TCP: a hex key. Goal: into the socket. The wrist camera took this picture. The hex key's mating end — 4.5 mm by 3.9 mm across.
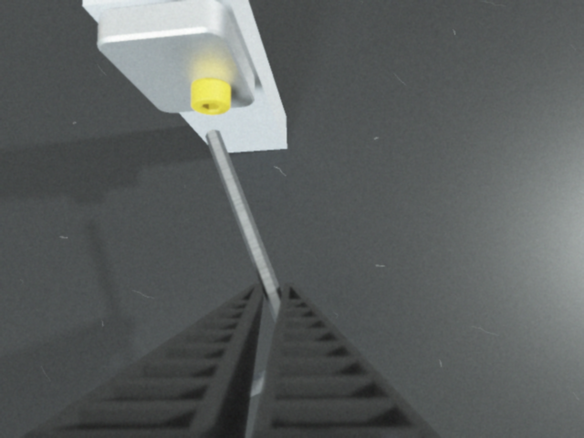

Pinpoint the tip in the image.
[212, 132]

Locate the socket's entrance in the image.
[210, 107]

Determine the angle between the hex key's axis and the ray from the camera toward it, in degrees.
64°

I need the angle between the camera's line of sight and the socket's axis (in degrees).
65°

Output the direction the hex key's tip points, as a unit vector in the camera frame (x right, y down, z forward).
[-0.37, -0.91, 0.21]

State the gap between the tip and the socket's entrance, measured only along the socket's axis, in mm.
7 mm

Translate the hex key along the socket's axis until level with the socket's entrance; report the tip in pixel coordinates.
[212, 108]

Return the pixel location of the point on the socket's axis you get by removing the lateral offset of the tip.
[210, 132]

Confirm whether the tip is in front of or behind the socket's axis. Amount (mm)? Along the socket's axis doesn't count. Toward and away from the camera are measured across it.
Behind, 1 mm

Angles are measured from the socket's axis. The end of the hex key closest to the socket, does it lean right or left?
It leans left.

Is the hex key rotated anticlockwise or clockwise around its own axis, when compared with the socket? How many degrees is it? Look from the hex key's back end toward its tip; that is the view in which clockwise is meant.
Unclear from this view: probably between 23° clockwise and 7° anticlockwise. A closer look or another angle would help.

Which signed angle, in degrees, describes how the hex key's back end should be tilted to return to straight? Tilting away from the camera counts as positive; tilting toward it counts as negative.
+7°
